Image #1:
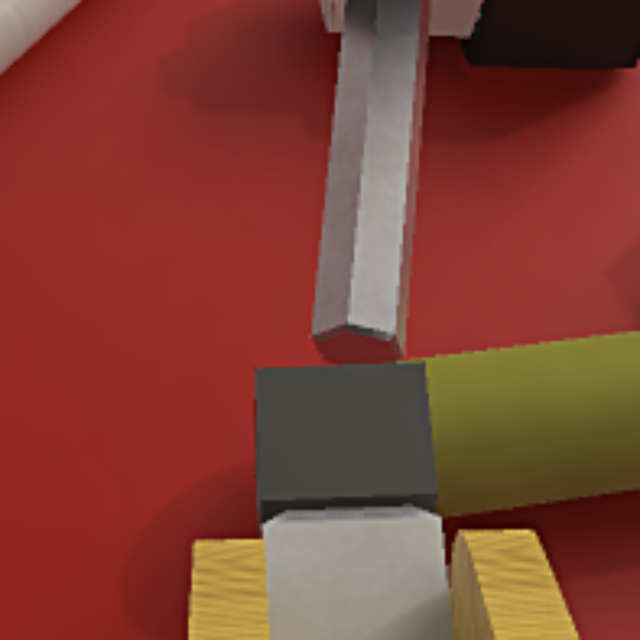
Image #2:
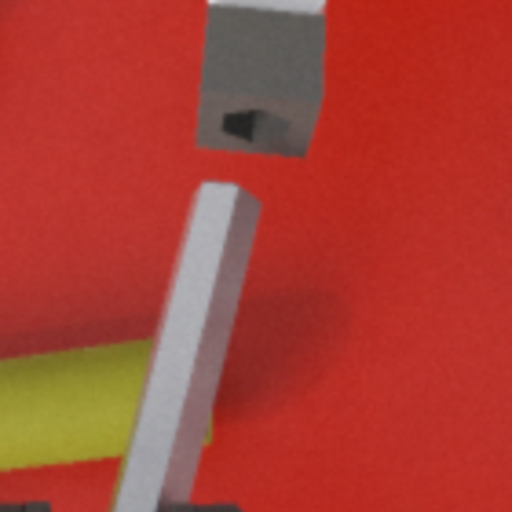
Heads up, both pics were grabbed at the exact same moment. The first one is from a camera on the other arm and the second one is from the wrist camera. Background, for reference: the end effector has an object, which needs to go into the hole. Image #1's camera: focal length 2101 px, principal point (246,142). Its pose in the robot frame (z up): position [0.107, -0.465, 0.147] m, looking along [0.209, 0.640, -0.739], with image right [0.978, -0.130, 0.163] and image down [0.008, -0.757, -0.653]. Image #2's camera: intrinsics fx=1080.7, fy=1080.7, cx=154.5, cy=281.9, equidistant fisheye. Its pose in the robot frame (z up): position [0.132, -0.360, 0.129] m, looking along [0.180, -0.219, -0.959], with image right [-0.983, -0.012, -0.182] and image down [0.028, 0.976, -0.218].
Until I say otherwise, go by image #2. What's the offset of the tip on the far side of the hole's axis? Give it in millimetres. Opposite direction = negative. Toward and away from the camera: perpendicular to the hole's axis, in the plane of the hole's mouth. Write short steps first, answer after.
Image #2: tip at (228,195), hole at (255,126)
Image #1: tip at (357,351), hole at (336,408)
Let g be the gap along the axis, d the offset away from image #2's camera, and s the offset to the right in image #2
s ≈ -1.9 mm
In image #2 it looks 6.2 mm out along the axis: 0.89 g + 0.45 d + 0.01 s = 6.2
In image #1 it looks 3.5 mm out along the axis: 0.89 g - 0.46 d + 0.05 s = 3.5
Solving: g = 5.5 mm, d = 2.9 mm
Final answer: 2.9
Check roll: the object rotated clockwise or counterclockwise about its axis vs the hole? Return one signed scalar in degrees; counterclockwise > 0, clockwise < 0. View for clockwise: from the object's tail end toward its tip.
-14
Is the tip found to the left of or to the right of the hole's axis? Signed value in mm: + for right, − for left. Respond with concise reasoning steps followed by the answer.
Tip at (228,195), hole at (255,126)
Gap along the axis ≈ 5.5 mm
Pushed straight in, it lands at (232,138)
Its miss has a component of 21.5 px left
Scale that way ≈ 11.29 px/mm
Offset = 21.5 / 11.29 = 1.9 mm
Final answer: -1.9
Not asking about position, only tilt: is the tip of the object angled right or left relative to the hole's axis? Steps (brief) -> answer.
Tip at (228,195)
20 mm back along its center line: (172,411)
If it were straight, that would be at (208,419)
The difference has a component of 36.5 px left
At about 12.19 px/mm, that's 36.5 / 12.19 = 3.0 mm
Its tail end leans asin(3.0 / 20) = 9° that way, so its tip points right
Final answer: Right
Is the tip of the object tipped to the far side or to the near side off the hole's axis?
Far side
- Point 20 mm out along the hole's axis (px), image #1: (316,143)
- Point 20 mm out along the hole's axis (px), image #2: (238,347)
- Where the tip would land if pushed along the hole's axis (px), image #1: (363,428)
